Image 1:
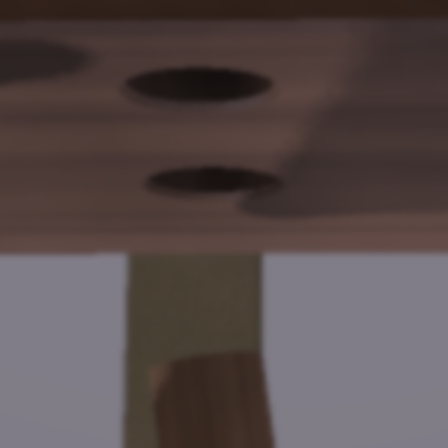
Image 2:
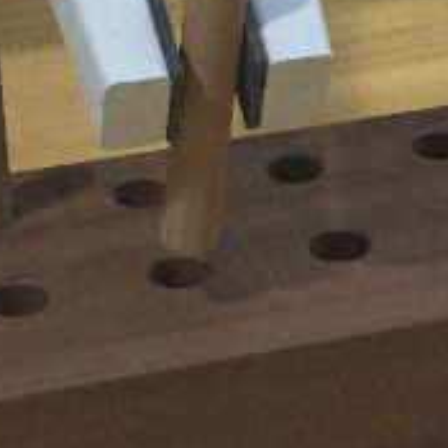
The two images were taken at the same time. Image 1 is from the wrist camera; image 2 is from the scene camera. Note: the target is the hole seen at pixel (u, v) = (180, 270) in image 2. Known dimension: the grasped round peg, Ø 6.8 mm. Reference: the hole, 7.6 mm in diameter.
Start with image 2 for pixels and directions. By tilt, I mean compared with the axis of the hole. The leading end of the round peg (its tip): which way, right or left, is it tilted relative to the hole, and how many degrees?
Left, 8°

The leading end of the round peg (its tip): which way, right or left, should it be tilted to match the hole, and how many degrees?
Right, 8°

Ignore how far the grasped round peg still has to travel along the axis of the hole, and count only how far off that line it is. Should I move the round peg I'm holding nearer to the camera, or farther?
I should move it farther.

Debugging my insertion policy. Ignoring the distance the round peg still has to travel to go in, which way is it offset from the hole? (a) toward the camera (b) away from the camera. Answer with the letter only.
a
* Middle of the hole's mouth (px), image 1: [213, 184]
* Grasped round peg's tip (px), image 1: [206, 363]
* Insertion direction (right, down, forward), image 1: [0.00, -0.90, 0.44]
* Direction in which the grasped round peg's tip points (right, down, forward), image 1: [-0.14, -0.90, 0.41]
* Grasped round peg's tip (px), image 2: [188, 238]
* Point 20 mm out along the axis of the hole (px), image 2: [173, 124]
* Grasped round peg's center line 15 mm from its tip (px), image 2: [201, 124]
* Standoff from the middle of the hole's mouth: 8.9 mm
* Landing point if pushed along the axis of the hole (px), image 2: [191, 303]
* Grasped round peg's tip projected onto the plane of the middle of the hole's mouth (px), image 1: [207, 213]
